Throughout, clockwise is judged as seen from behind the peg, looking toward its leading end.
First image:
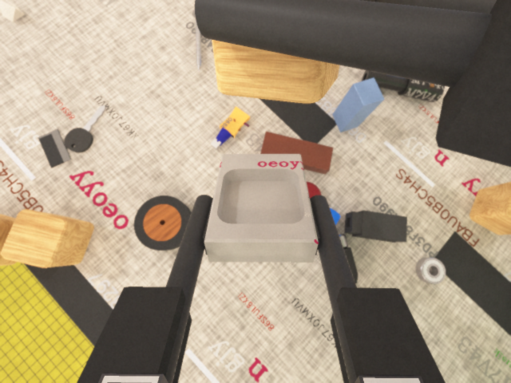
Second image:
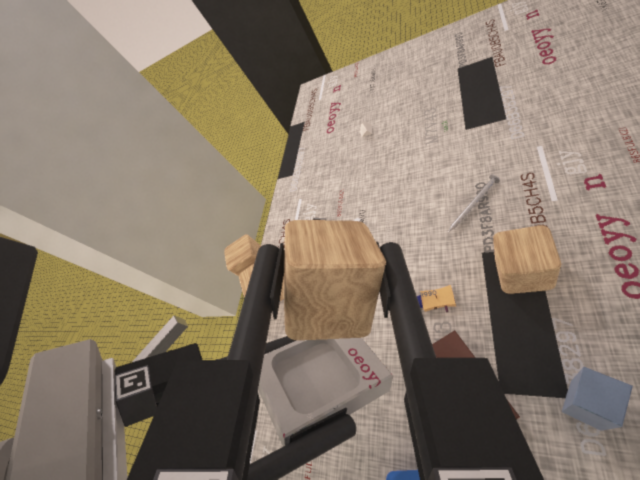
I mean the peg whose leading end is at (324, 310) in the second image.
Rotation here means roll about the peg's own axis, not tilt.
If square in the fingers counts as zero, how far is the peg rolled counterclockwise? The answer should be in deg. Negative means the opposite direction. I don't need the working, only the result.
+8
